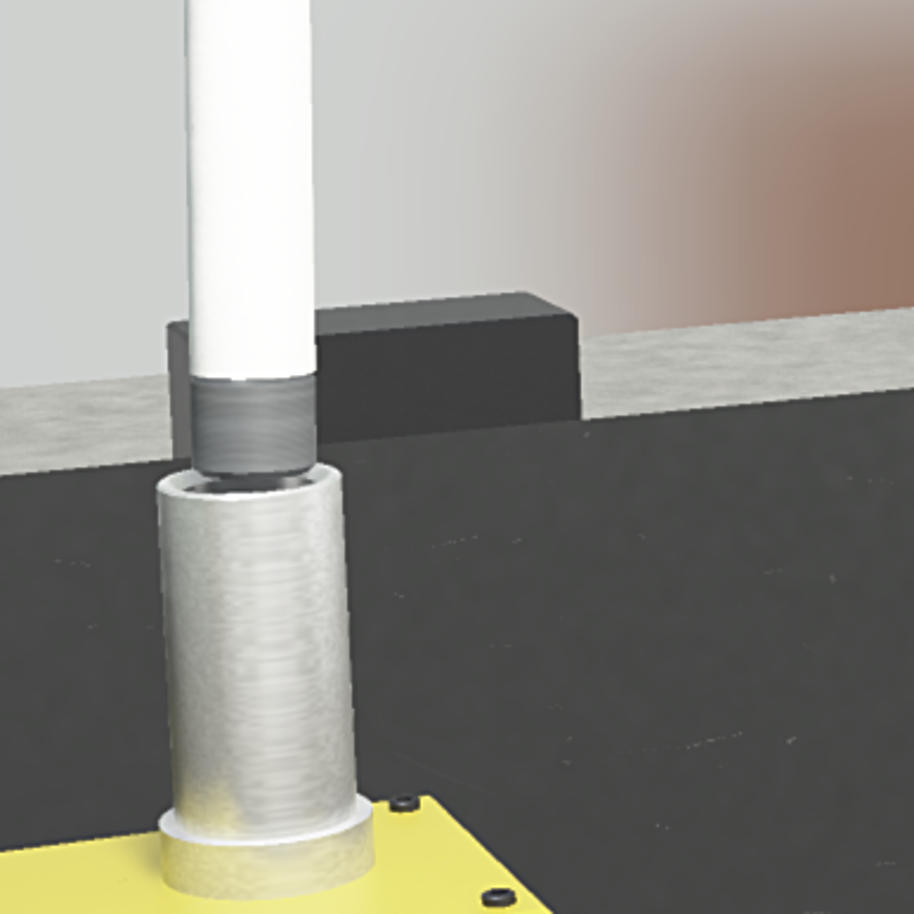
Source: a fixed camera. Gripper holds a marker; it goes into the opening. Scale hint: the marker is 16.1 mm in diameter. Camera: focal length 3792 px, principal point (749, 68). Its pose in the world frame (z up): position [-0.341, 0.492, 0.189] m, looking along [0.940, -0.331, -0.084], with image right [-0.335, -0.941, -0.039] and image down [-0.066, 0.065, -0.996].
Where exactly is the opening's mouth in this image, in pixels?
(249, 477)
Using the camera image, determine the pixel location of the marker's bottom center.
(254, 472)
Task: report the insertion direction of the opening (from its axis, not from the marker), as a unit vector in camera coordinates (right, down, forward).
[0.04, 1.00, 0.08]
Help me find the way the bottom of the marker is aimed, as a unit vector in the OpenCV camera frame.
[0.01, 1.00, 0.03]
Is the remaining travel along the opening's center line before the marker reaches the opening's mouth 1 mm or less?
yes
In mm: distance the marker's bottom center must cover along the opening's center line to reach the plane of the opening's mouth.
0.6 mm
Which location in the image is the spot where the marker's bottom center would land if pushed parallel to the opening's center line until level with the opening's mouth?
(254, 476)
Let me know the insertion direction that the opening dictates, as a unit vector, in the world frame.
[0.00, 0.00, -1.00]
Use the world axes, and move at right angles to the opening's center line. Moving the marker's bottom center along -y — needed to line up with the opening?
no
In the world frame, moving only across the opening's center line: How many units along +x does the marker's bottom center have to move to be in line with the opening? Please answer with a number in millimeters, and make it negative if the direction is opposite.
-0.6
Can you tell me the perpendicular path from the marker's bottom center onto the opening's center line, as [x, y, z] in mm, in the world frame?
[-0.6, 0.8, 0.0]
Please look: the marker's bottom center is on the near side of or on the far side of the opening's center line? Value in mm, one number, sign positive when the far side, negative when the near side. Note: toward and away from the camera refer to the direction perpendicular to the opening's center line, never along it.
0.8
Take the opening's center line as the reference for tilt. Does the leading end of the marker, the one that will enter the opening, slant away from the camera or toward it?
toward
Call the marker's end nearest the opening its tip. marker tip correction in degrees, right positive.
2
